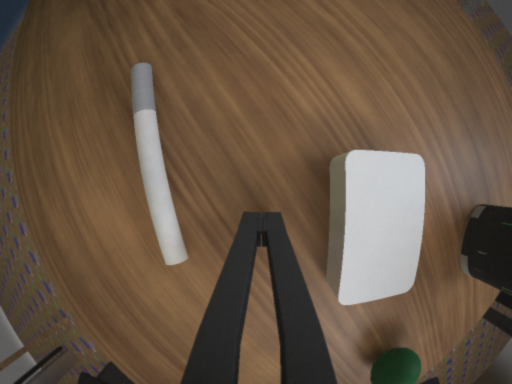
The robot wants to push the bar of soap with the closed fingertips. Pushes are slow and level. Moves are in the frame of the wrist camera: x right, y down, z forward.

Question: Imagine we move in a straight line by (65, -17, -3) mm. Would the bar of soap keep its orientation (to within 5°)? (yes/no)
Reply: no

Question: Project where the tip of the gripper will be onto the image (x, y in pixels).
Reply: (366, 191)

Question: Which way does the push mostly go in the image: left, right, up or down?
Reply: right

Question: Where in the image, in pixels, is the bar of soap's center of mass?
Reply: (377, 226)

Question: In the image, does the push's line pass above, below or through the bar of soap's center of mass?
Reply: Above it
